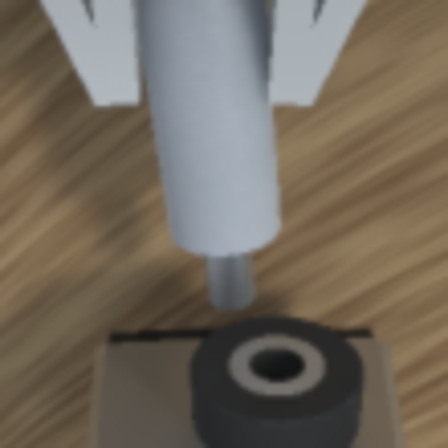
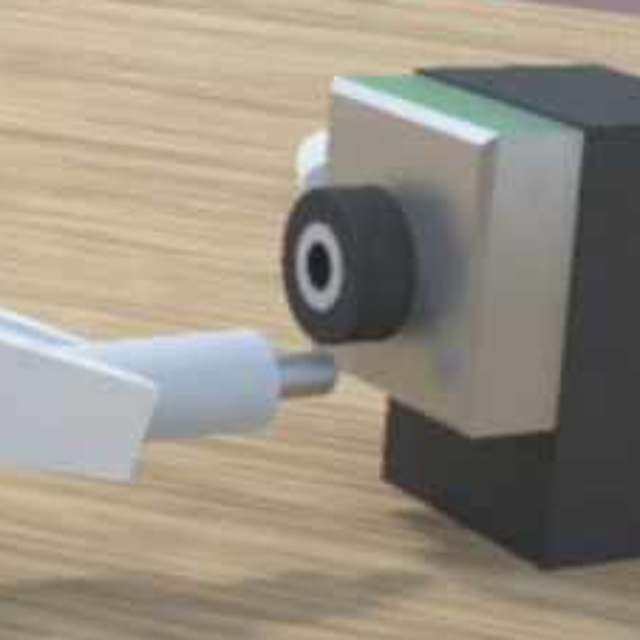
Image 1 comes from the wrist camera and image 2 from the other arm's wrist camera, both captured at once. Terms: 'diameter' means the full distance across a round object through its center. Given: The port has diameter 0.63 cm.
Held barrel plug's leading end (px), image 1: (232, 301)
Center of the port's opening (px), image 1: (277, 365)
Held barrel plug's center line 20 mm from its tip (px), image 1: (217, 159)
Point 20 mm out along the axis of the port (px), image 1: (278, 217)
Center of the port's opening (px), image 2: (319, 266)
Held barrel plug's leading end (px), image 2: (329, 372)
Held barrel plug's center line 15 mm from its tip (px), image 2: (223, 383)
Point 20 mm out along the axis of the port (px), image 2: (171, 276)
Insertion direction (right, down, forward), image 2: [0.84, -0.06, 0.54]
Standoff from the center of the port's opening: 0 mm
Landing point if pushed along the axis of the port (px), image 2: (331, 371)
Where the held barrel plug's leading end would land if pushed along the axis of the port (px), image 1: (232, 302)

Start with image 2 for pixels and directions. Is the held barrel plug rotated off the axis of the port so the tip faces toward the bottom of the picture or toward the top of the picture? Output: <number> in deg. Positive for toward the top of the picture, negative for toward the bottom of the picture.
1

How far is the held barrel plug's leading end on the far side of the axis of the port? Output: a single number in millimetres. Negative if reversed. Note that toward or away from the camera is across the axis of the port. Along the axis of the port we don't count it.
-1

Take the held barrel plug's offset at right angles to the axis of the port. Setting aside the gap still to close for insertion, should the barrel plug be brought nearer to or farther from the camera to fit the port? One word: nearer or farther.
farther

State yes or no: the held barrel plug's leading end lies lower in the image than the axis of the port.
Yes

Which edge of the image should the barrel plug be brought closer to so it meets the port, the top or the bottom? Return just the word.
top

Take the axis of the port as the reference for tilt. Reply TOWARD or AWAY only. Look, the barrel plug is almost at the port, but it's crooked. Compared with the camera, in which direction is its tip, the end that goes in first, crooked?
AWAY

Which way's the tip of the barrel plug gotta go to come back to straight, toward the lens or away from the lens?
Toward
